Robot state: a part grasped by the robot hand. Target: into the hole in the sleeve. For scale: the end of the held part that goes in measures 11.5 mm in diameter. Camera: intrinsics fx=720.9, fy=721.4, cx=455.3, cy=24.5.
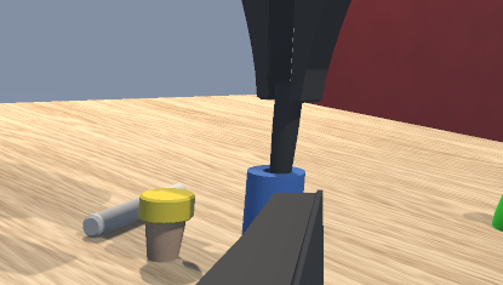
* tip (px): (280, 170)
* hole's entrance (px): (276, 170)
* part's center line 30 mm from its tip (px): (288, 103)
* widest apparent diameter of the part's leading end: 22 px
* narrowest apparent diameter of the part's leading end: 6 px
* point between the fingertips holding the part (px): (289, 100)
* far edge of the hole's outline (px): (276, 167)
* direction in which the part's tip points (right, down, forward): [-0.12, 0.99, 0.04]
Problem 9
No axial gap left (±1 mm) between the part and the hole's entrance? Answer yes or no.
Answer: yes
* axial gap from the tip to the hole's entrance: 0.4 mm
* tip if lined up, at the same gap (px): (276, 169)
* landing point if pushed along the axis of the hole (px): (280, 171)
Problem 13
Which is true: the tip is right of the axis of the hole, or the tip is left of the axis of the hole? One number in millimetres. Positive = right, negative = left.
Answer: +1.7
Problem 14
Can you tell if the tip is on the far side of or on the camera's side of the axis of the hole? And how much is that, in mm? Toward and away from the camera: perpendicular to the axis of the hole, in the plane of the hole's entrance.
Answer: Hard to tell from this view: somewhere between 10.0 mm to the camera's side and 1.0 mm to the far side. I'd look again from closer, or from another side.
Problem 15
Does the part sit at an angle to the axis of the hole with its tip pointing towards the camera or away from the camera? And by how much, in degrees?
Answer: away, 3 deg
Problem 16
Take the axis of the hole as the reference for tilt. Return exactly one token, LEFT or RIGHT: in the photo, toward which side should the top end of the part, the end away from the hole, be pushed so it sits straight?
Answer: LEFT
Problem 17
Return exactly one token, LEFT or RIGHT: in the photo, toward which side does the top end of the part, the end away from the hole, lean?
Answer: RIGHT
